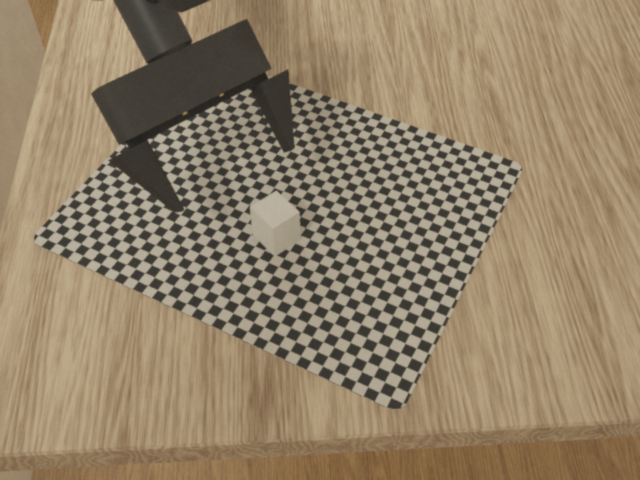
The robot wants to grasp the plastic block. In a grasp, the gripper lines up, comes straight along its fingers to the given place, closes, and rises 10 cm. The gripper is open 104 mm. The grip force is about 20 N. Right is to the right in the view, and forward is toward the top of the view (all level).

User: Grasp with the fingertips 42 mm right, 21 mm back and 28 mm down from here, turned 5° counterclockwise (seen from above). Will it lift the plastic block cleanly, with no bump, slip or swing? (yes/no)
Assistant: yes
